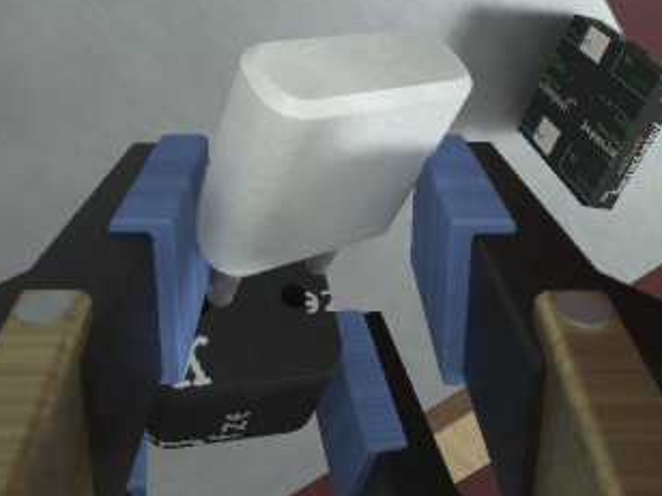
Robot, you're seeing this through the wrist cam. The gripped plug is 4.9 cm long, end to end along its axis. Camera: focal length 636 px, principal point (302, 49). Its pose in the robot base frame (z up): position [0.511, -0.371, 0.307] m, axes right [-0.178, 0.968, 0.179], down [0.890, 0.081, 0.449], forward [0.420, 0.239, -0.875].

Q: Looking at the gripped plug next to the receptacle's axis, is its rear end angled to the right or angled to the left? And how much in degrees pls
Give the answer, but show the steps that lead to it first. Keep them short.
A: Leading end at (269, 280)
30 mm back along its center line: (323, 161)
If it were straight, that would be at (306, 162)
The difference has a component of 15.4 px to the right
At about 6.94 px/mm, that's 15.4 / 6.94 = 2.2 mm
Its rear end leans asin(2.2 / 30) = 4° that way, so its leading end points to the left
Answer: right, 4°
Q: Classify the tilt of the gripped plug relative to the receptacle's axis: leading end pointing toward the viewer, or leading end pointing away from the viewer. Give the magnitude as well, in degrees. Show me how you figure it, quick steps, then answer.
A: If it were straight, the gripped plug would be seen about 34° from end-on
It's seen about 37° from end-on
Its rear end leans 37 - 34 = 3° away from the viewer, so its leading end points toward the viewer
Answer: toward, 3°
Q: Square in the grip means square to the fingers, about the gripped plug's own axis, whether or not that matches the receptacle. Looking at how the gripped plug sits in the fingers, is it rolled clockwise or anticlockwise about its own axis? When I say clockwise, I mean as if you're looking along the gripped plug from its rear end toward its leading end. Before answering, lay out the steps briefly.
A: Across its leading end, its midline runs from (264, 269) to (274, 290)
Square in the fingers, that would run from (270, 269) to (268, 291)
So it's rolled about 29° anticlockwise
Answer: anticlockwise
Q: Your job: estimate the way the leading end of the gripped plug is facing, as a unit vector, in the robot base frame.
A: [0.98, -0.08, -0.19]
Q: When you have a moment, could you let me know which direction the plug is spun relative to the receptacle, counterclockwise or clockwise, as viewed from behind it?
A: Counterclockwise
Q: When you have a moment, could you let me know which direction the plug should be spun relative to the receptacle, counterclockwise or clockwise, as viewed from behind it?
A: Clockwise
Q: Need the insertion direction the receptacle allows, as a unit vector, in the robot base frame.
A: [0.98, 0.00, -0.20]
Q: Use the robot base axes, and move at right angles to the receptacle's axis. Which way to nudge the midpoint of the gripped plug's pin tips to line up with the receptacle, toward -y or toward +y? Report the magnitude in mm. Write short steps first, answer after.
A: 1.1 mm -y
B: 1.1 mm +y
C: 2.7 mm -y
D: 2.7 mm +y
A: Move to the right ≈ -3.0 mm, along [0.07, 0.94, 0.34]
Move away from the viewer ≈ 5.2 mm, along [-0.19, 0.34, -0.92]
y: -3.0 × 0.94 + 5.2 × 0.34 = -1.1 mm
Answer: A
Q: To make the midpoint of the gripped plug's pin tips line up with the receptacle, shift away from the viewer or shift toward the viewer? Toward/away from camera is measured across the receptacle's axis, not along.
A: away
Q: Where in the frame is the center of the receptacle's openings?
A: (246, 299)
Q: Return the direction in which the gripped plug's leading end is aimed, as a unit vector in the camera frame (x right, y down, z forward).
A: [-0.29, 0.78, 0.56]
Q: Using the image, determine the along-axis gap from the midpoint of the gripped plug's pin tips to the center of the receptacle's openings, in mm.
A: 16.1 mm
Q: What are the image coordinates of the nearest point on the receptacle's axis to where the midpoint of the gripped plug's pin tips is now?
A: (260, 250)
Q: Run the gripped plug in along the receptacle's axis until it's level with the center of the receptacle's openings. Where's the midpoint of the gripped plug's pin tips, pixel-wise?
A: (253, 328)
